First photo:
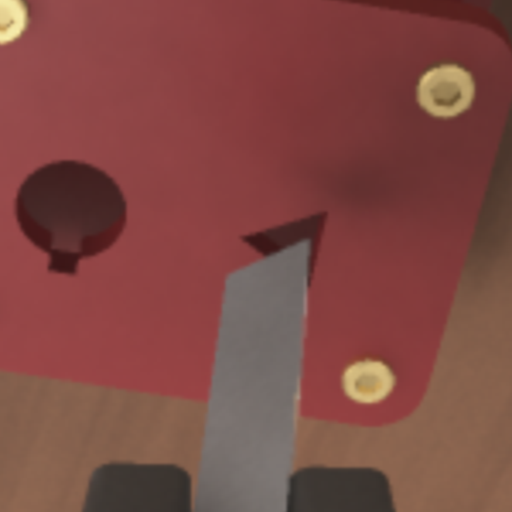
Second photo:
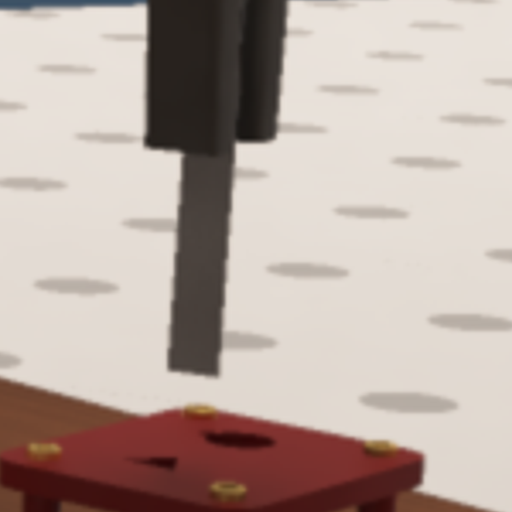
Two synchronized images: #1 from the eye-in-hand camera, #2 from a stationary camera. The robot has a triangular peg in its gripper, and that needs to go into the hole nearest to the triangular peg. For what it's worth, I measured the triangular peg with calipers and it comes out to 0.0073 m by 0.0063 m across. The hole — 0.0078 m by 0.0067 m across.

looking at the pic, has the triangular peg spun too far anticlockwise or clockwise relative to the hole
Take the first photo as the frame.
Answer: anticlockwise
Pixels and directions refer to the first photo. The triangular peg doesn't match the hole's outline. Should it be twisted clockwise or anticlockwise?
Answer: clockwise
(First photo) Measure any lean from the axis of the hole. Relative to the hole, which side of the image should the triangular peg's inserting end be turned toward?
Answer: Left
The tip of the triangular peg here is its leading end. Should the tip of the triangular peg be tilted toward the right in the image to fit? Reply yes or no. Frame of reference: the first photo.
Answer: no
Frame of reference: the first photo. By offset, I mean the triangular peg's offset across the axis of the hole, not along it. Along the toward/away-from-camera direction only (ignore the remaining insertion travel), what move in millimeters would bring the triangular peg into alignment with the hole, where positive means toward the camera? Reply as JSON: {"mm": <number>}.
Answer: {"mm": -5}
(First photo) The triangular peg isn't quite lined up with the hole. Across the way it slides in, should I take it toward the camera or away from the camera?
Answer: away
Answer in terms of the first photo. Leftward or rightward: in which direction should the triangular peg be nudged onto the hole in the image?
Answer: Rightward
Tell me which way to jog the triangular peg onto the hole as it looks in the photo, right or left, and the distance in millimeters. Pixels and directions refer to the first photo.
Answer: Right, 1 millimeter
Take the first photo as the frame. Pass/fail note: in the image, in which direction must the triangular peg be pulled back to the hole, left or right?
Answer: Right
